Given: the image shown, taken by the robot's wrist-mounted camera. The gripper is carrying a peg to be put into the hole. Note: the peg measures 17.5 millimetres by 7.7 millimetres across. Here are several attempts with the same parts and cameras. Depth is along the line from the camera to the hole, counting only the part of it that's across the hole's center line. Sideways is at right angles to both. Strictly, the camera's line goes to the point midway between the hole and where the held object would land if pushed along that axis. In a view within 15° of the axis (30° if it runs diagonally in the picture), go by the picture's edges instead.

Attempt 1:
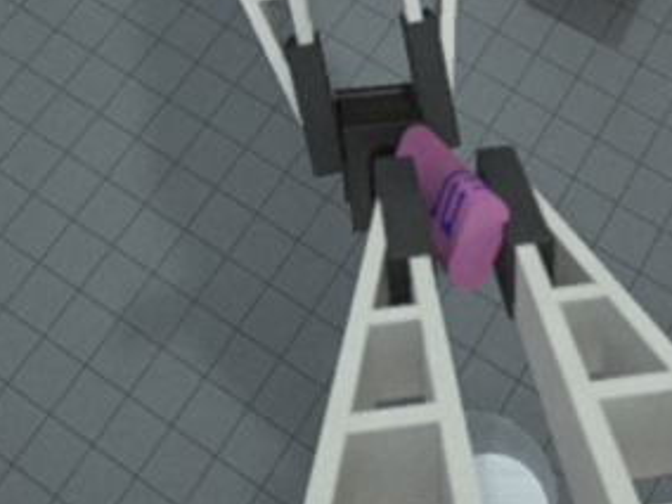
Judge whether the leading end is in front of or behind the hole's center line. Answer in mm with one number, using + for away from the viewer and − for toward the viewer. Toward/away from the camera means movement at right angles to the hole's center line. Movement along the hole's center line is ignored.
-4.8
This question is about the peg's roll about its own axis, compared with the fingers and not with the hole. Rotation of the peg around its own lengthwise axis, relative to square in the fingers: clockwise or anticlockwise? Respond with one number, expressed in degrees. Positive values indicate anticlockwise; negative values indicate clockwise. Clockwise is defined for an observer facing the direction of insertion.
-26
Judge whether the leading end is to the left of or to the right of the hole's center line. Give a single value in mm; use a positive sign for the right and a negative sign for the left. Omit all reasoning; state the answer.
6.7
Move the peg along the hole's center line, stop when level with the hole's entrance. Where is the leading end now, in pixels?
[409, 155]

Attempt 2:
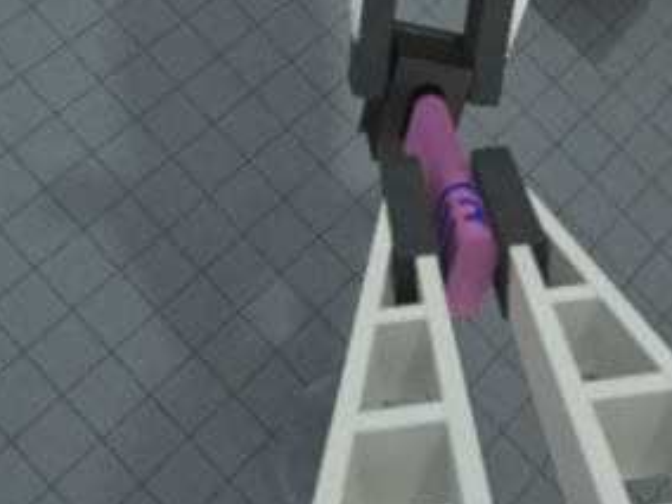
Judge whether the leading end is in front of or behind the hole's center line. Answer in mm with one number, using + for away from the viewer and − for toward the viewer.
0.4
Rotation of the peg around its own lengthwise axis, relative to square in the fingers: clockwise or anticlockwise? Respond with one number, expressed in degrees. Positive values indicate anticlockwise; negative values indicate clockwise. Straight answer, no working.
-18
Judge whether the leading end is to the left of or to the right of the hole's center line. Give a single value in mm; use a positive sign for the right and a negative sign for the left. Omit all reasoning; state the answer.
-0.2
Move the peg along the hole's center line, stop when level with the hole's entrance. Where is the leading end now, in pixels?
[422, 118]

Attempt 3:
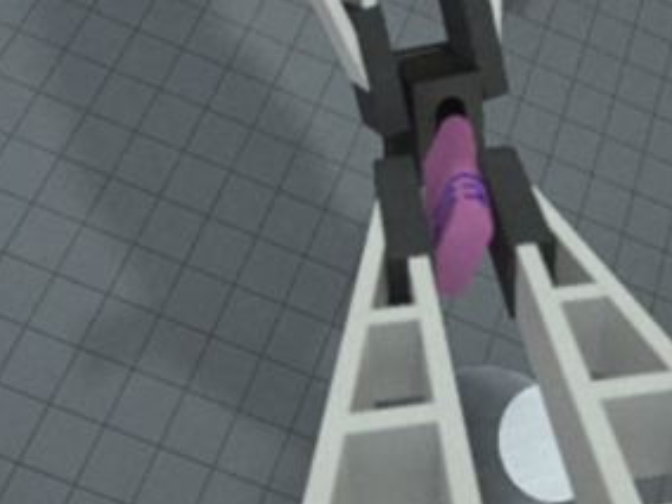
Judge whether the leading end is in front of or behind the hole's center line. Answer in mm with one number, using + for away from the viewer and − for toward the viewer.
-4.6
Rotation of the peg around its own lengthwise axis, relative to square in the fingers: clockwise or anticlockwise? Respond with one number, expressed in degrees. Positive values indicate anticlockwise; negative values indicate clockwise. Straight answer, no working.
-27
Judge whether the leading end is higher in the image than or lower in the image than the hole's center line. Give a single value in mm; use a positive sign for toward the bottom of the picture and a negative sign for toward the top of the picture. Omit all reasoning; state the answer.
4.3
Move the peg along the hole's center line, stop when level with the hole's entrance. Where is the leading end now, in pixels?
[429, 132]

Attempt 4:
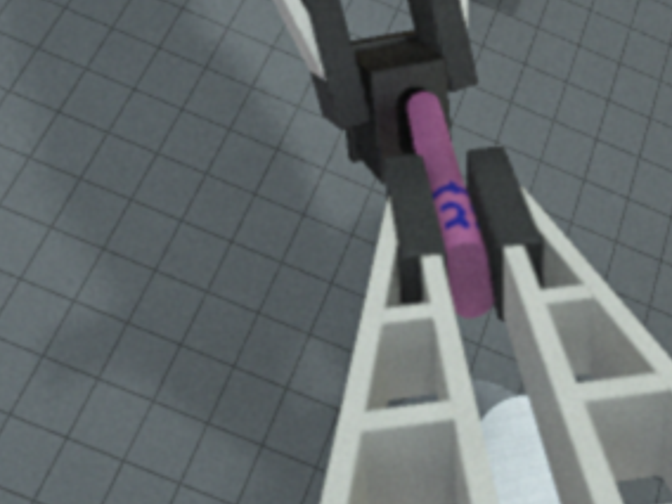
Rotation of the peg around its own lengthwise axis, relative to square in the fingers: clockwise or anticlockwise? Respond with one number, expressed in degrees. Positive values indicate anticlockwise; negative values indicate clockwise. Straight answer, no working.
7
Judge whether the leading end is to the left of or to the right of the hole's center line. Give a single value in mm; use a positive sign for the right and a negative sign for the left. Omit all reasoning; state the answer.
2.7
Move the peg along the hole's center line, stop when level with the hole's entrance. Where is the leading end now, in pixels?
[424, 122]

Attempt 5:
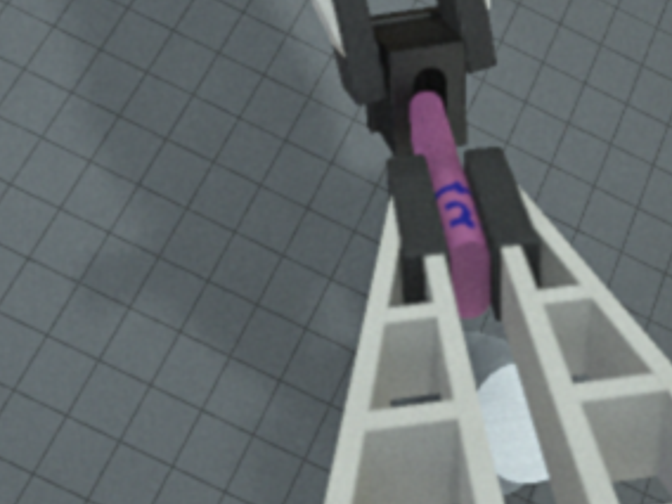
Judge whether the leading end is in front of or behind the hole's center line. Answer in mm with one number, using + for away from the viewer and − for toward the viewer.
1.2
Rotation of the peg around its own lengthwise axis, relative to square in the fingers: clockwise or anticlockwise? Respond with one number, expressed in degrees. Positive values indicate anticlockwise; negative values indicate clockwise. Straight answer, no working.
0
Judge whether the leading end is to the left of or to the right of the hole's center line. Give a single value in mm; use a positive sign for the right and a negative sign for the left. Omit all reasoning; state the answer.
-4.0
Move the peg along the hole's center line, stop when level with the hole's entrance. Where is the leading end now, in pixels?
[420, 114]

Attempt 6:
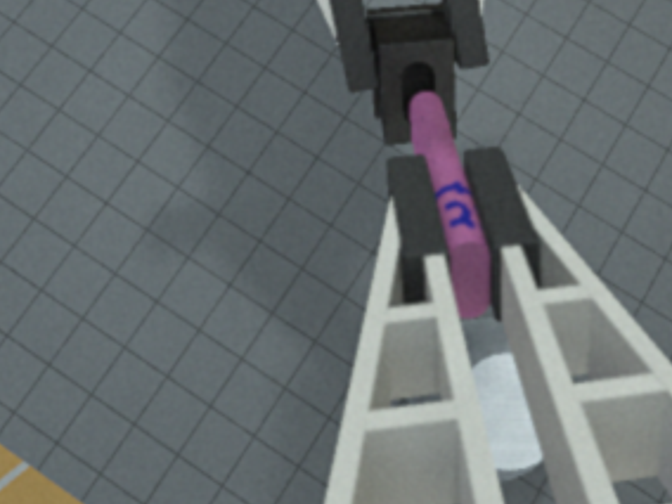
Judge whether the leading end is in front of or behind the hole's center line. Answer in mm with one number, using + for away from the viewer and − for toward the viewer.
0.0
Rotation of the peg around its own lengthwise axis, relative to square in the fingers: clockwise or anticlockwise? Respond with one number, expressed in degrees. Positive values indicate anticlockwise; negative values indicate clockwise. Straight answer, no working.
0
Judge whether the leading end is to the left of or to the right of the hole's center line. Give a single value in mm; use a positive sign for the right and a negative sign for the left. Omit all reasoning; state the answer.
0.0
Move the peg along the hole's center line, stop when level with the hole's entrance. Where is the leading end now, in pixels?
[418, 94]

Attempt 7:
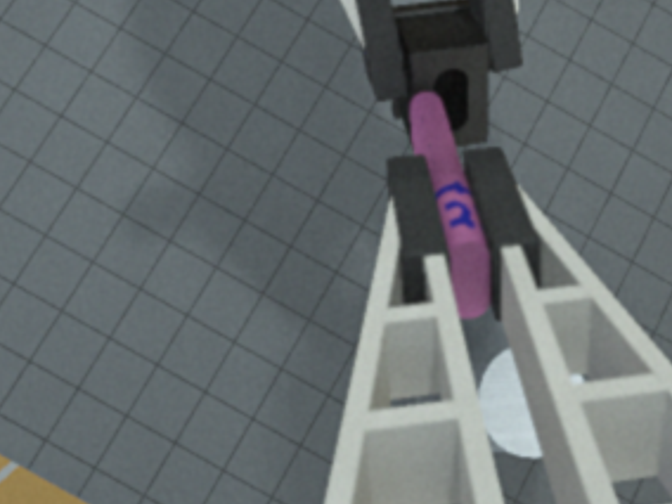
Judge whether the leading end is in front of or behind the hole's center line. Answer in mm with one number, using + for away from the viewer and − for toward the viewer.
0.9
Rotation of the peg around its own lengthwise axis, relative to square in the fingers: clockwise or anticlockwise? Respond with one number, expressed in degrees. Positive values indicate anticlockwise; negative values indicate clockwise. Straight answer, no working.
0
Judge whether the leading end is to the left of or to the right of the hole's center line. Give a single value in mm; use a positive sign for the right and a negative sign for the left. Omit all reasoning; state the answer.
-7.8
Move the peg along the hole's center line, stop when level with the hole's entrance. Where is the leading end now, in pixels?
[423, 116]

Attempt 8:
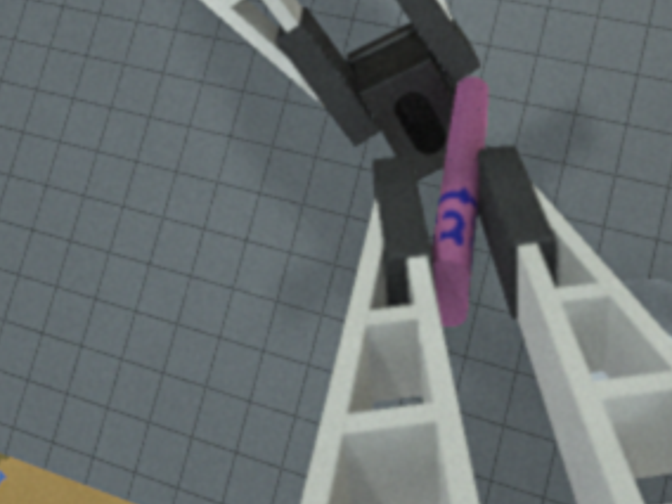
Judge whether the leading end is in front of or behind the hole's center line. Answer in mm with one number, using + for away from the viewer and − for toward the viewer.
-2.1
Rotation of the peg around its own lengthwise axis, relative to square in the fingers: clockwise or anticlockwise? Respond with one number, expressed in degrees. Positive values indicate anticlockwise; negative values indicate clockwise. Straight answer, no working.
-2
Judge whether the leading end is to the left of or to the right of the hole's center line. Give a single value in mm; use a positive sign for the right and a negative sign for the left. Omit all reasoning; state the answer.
13.2
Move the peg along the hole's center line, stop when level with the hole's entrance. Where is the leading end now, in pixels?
[469, 100]
